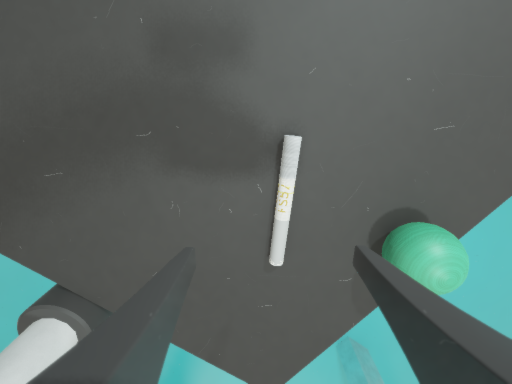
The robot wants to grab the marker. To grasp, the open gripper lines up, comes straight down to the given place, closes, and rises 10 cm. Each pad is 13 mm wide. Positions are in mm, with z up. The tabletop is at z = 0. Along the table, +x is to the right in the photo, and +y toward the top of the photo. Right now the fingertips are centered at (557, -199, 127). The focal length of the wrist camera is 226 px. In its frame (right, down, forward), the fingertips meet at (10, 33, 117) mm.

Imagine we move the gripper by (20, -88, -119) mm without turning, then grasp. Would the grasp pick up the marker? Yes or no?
Yes

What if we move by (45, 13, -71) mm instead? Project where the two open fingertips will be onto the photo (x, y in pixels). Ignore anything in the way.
(273, 190) and (375, 189)

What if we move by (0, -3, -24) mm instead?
(205, 237) and (336, 236)

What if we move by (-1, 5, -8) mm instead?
(196, 238) and (347, 237)

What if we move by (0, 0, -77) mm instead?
(218, 202) and (315, 201)
